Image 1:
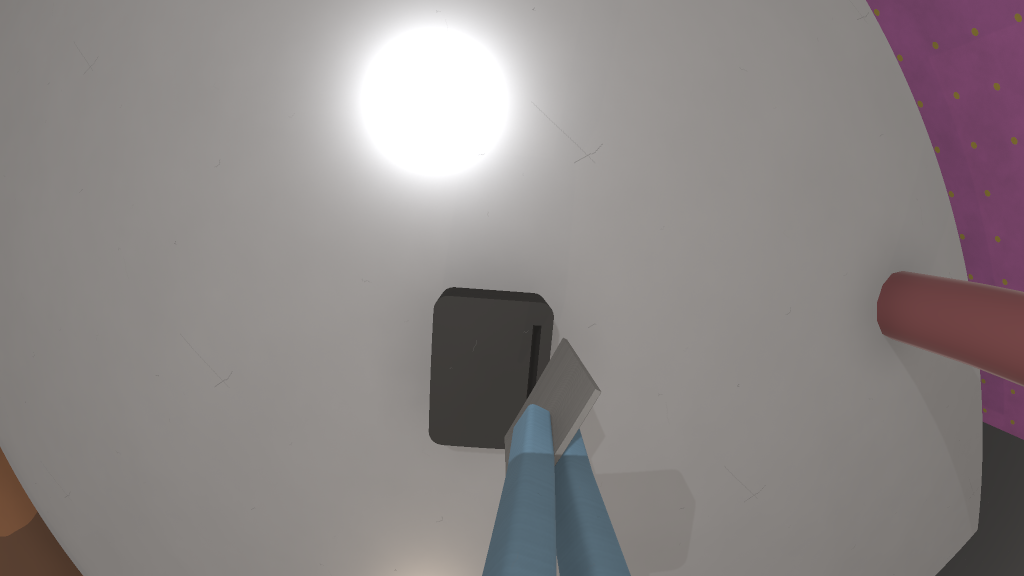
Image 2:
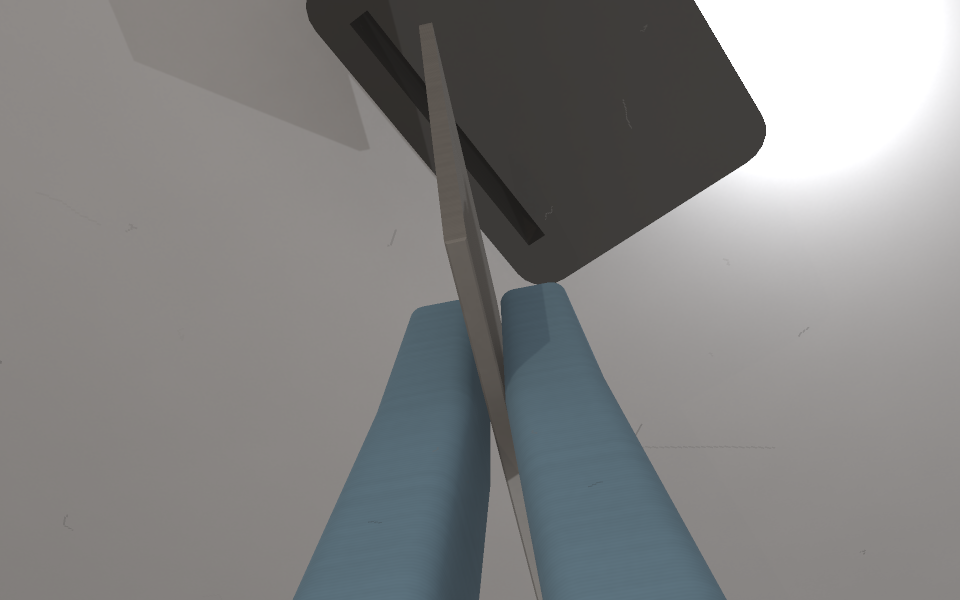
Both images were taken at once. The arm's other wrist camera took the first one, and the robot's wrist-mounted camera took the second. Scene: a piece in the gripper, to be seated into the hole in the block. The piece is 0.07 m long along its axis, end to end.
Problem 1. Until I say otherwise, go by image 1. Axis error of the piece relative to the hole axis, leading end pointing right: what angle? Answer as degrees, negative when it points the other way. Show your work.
Leading end at (535, 389)
20 mm back along its center line: (538, 405)
If it were straight, that would be at (540, 406)
The difference has a component of 0.8 px left
At about 2.55 px/mm, that's 0.8 / 2.55 = 0.3 mm
Its rear end leans asin(0.3 / 20) = 1° that way, so its leading end points right
Answer: +1

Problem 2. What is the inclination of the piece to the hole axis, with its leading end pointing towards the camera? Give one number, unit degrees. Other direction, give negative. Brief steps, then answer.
Leading end at (535, 389)
20 mm back along its center line: (538, 405)
If it were straight, that would be at (540, 406)
The difference has a component of 1.2 px towards the camera
At about 2.32 px/mm, that's 1.2 / 2.32 = 0.5 mm
Its rear end leans asin(0.5 / 20) = 1° that way, so its leading end points away from the camera
Answer: -1

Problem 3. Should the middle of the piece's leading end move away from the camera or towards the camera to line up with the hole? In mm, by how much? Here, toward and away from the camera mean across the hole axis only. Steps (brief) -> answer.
Image 1: leading end at (535, 389), hole at (532, 381)
Image 2: leading end at (461, 174), hole at (454, 136)
Let g be the gap along the axis, d the offset away from image 1's camera, and s the offset to the right in image 1
s ≈ 0.4 mm
In image 1 it looks 3.8 mm out along the axis: 0.33 g + 0.94 d = 3.8
In image 2 it looks 6.3 mm out along the axis: 0.38 g - 0.57 d + 0.73 s = 6.3
Solving: g = 14.3 mm, d = -1.0 mm
Answer: 1.0 mm away

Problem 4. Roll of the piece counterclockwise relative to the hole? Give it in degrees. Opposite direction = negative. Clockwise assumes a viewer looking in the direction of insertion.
-24
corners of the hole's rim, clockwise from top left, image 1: (533, 325), (541, 325), (531, 433), (523, 433)
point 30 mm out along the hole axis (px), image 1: (538, 405)
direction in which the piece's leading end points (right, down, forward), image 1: [-0.04, -0.09, 0.99]
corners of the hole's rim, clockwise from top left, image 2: (349, 24), (367, 10), (545, 235), (528, 245)
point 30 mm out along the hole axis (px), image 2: (460, 211)
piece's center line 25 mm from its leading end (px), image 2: (473, 245)
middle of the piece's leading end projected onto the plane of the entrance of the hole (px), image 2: (457, 141)
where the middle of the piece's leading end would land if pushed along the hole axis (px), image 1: (532, 379)
